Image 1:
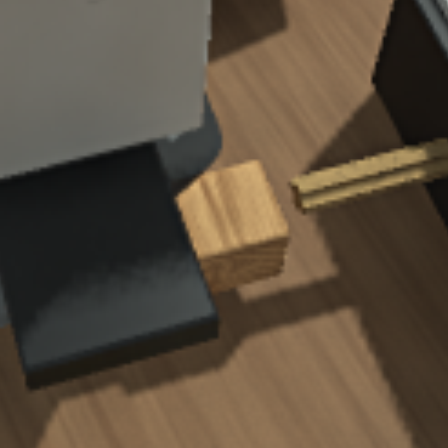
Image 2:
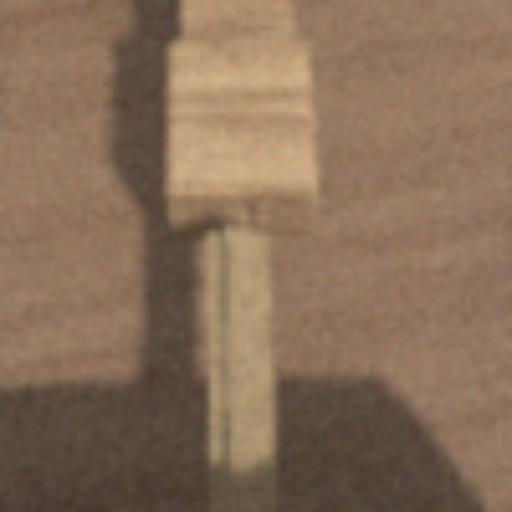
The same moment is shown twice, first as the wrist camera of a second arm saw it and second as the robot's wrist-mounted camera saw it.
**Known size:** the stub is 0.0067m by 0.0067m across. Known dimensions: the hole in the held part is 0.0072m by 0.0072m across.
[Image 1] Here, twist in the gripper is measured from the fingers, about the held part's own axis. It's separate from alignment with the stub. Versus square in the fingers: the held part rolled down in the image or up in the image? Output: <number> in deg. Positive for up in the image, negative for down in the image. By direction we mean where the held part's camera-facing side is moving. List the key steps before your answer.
Across its leading end, its midline runs from x=254, y=180 to x=286, y=256
Square in the fingers, that would run from x=254, y=180 to x=286, y=256
So it's rolled about 0°
Final answer: 0
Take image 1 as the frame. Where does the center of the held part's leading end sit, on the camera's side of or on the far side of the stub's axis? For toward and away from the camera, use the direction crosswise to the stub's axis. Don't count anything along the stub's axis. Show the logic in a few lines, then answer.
Image 1: leading end at x=270, y=217, stub at x=296, y=196
Image 2: leading end at x=243, y=217, stub at x=238, y=236
Let g be the gap along the axis, d the offset away from image 1's camera, and s the offset downward in image 1
s ≈ 2.5 mm
In image 1 it looks 5.9 mm out along the axis: 0.96 g + 0.27 d = 5.9
In image 2 it looks 2.2 mm out along the axis: 0.95 g - 0.27 d - 0.14 s = 2.2
Solving: g = 4.4 mm, d = 6.1 mm
Final answer: far side
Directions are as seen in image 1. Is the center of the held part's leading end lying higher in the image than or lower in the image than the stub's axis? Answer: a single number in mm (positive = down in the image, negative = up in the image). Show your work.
Leading end at x=270, y=217, stub at x=296, y=196
Gap along the axis ≈ 4.5 mm
Pushed straight on, it lands at x=291, y=211
Its miss has a component of 13.4 px down in the image
Scale that way ≈ 5.27 px/mm
Offset = 13.4 / 5.27 = 2.5 mm
Final answer: 2.5
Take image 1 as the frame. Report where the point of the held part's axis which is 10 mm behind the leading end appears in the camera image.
x=220, y=230
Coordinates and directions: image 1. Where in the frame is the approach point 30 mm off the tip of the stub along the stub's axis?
x=143, y=237
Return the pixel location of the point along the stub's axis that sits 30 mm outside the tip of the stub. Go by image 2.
x=233, y=2
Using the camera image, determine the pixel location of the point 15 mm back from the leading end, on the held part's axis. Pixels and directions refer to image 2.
x=240, y=101
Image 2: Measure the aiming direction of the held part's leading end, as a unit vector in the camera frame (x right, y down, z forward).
[0.03, 0.89, -0.46]
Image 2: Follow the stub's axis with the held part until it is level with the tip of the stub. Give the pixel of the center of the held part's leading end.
x=243, y=253
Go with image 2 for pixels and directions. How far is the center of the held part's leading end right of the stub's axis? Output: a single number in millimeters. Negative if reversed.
0.6
